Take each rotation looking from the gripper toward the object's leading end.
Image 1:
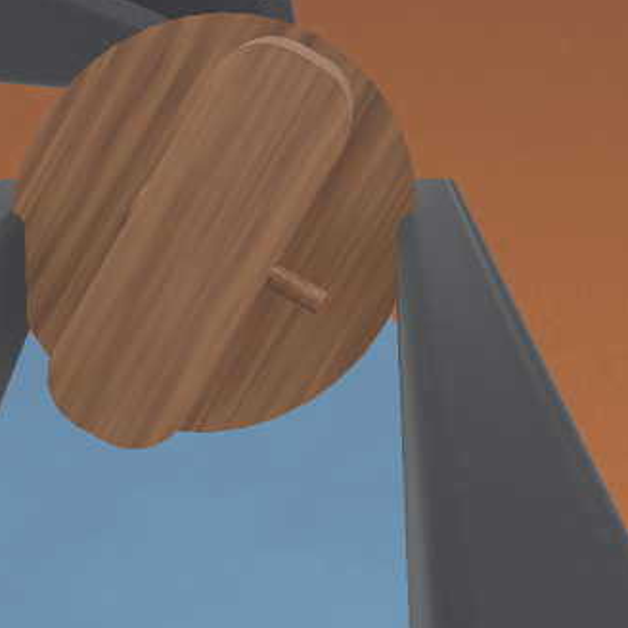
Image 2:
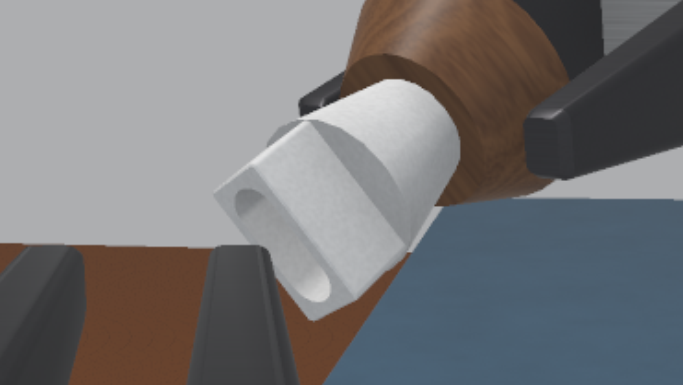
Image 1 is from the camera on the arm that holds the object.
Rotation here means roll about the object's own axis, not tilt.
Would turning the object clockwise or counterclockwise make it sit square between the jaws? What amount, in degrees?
30 deg counterclockwise
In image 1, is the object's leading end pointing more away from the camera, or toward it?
Away
